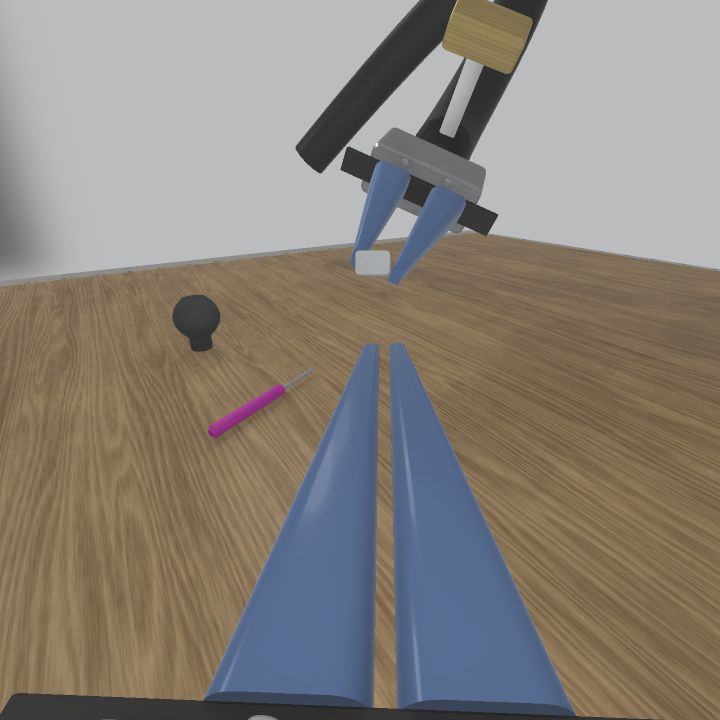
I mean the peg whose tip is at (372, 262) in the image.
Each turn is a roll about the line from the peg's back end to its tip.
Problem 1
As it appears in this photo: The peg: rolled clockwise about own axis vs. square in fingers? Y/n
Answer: no
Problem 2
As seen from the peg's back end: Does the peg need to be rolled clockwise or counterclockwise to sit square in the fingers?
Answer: counterclockwise
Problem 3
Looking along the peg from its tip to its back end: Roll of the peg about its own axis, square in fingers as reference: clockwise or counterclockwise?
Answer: counterclockwise
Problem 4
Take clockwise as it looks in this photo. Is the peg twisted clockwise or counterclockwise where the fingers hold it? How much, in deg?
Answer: 24° counterclockwise
